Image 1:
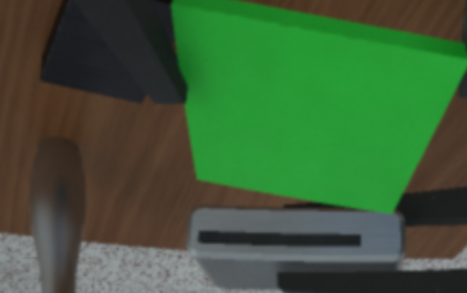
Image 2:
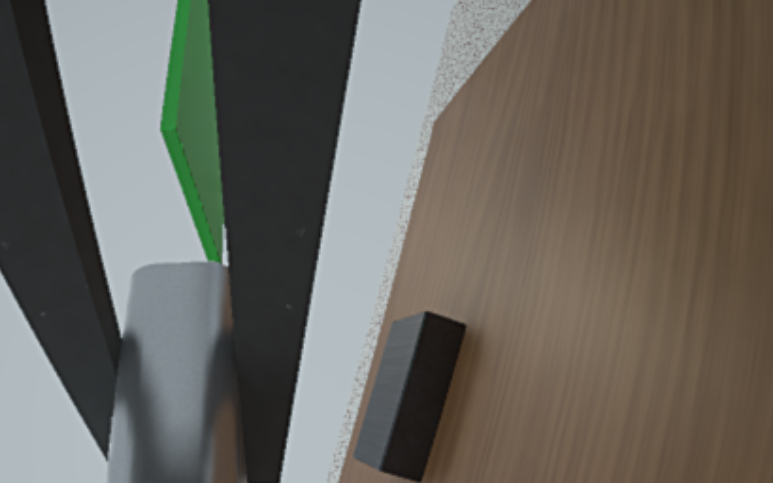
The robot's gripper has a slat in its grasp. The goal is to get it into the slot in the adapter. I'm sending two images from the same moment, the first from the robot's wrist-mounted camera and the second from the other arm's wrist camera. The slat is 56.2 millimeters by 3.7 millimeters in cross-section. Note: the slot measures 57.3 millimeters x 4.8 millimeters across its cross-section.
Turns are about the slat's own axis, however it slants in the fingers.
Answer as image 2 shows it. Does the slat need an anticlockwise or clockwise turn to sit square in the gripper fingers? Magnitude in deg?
Clockwise, 7 degrees

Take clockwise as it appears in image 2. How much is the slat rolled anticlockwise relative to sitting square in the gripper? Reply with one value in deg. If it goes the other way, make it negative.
7

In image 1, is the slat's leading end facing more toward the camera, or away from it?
Away
